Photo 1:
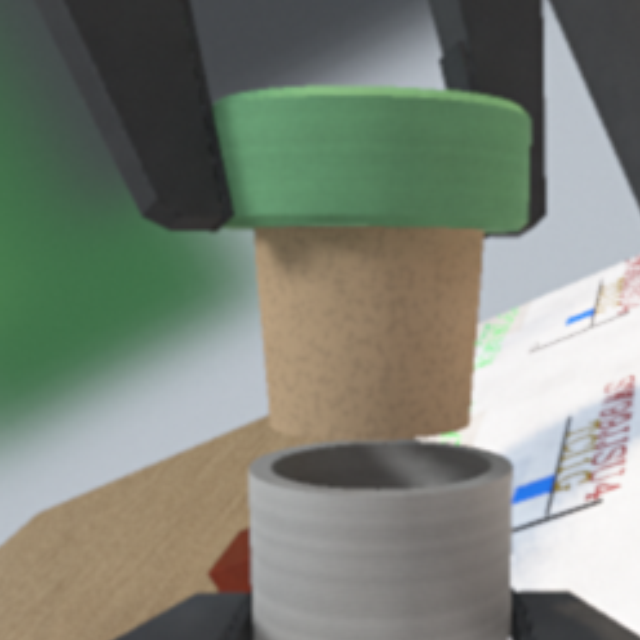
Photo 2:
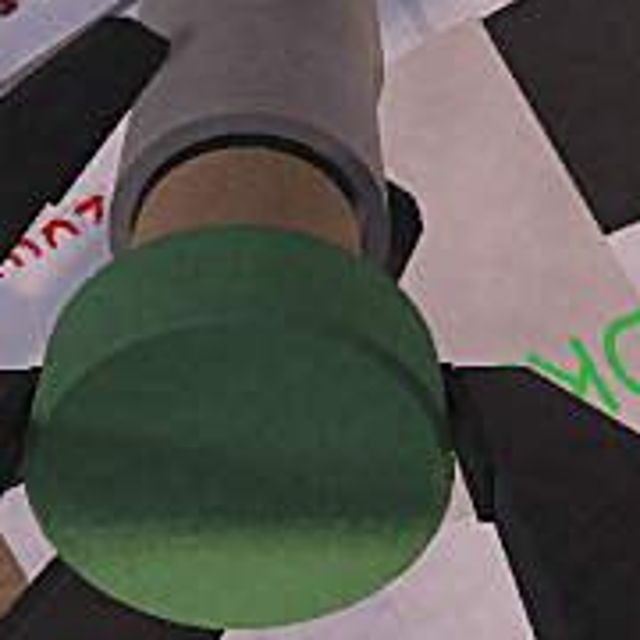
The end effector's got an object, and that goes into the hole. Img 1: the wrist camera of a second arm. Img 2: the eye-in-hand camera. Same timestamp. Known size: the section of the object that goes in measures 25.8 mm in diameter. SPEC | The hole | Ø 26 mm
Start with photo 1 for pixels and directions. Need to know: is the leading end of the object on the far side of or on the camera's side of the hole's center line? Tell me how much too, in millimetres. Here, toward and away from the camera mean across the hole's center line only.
2 mm to the far side

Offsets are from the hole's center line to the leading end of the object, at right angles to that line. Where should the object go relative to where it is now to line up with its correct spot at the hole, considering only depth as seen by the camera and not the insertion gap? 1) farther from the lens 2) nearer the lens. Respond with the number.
2

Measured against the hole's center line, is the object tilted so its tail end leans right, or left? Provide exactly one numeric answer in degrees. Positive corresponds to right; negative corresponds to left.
0.3
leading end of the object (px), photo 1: (370, 422)
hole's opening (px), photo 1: (381, 463)
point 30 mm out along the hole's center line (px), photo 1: (379, 204)
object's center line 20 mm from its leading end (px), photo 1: (369, 252)
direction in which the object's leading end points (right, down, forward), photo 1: [-0.01, 0.98, 0.18]
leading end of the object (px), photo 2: (246, 243)
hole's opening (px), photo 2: (249, 235)
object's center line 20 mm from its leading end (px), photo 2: (242, 365)
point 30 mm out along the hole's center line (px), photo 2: (240, 422)
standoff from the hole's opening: 5 mm
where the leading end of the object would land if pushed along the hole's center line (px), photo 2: (247, 219)
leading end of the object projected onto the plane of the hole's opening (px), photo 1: (371, 461)

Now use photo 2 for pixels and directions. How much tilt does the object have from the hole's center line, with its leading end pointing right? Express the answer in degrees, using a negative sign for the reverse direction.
-0.5
